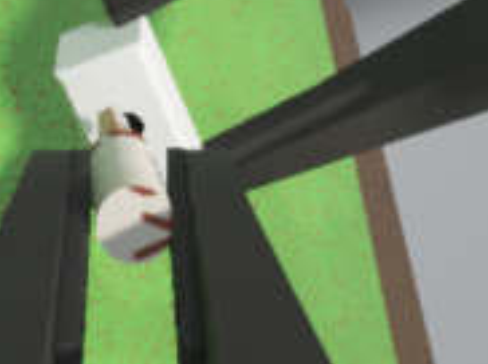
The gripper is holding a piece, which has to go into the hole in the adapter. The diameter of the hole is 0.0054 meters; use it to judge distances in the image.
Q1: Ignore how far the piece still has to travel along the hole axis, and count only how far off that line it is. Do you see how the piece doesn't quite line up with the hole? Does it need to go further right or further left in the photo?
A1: It needs to go further right.
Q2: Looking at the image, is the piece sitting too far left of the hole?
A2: Yes
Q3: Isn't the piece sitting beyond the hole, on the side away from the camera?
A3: No
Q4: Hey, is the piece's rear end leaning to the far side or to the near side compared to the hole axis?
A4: Near side
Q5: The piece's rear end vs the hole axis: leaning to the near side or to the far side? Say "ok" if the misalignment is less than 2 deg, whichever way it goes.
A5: Near side
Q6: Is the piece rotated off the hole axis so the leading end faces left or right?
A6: Left
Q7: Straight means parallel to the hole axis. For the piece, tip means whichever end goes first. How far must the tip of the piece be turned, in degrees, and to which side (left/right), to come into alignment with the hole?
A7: 3.4 degrees, right
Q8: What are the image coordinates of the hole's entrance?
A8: (127, 127)
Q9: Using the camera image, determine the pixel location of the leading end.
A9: (112, 124)
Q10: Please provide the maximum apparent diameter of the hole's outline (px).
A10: 34 px
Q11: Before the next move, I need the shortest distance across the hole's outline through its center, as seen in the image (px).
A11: 30 px
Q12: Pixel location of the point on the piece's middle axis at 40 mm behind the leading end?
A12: (129, 198)
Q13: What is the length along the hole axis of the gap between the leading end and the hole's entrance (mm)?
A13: 3.3 mm
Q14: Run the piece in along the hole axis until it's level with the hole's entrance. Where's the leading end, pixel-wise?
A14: (112, 114)
